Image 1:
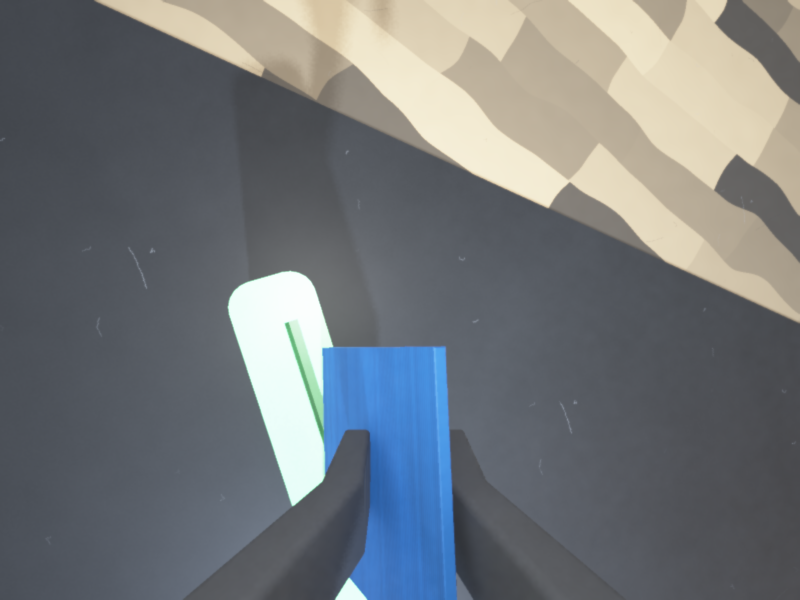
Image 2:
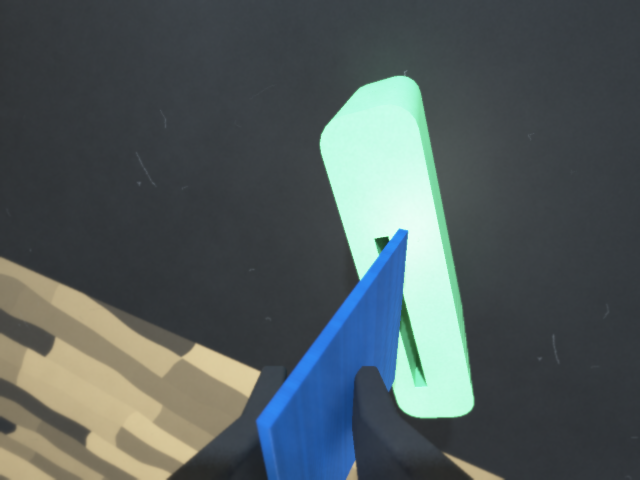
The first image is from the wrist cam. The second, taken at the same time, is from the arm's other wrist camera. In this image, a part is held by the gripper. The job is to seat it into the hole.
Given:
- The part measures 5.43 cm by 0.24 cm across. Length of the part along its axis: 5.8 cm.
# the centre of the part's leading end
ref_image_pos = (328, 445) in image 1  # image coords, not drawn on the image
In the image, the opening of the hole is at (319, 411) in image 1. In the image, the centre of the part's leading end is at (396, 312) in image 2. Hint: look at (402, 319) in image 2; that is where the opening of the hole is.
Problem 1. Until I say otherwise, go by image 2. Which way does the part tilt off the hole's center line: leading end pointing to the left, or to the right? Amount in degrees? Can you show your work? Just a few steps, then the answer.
Leading end at (396, 312)
30 mm back along its center line: (349, 396)
If it were straight, that would be at (388, 399)
The difference has a component of 40.7 px to the left
At about 4.63 px/mm, that's 40.7 / 4.63 = 8.8 mm
Its tail end leans asin(8.8 / 30) = 17° that way, so its leading end points to the right
Answer: right, 17°
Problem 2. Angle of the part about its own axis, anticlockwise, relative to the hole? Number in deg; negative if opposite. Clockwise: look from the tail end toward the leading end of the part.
-17
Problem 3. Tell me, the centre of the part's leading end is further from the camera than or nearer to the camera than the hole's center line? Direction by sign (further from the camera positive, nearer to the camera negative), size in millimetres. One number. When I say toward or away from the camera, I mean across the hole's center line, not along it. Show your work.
Image 2: leading end at (396, 312), hole at (402, 319)
Image 1: leading end at (328, 445), hole at (319, 411)
Let g be the gap along the axis, d the offset away from image 2's camera, and s the offset to the right in image 2
s ≈ -1.8 mm
In image 2 it looks -1.6 mm out along the axis: 0.62 g + 0.78 d + 0.01 s = -1.6
In image 1 it looks 9.5 mm out along the axis: 0.24 g - 0.97 d - 0.07 s = 9.5
Solving: g = 7.3 mm, d = -7.9 mm
Answer: -7.9
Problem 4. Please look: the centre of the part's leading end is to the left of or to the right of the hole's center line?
left
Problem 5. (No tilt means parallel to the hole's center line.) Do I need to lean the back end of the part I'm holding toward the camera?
Yes.
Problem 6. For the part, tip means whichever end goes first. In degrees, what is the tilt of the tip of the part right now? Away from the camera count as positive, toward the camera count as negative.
-5°
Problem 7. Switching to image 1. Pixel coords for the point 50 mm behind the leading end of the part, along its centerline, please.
(422, 501)
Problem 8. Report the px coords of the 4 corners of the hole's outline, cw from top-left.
(284, 322), (297, 318), (354, 497), (342, 502)
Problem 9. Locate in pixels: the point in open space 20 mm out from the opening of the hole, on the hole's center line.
(321, 431)
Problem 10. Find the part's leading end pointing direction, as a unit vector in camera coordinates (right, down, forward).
[-0.49, 0.10, 0.87]
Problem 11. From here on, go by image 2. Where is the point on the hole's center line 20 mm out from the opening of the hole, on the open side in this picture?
(399, 368)
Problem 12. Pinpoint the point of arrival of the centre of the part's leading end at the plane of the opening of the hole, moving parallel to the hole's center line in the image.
(398, 297)
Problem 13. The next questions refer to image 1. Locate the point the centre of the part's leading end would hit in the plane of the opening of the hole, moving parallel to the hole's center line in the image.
(326, 437)
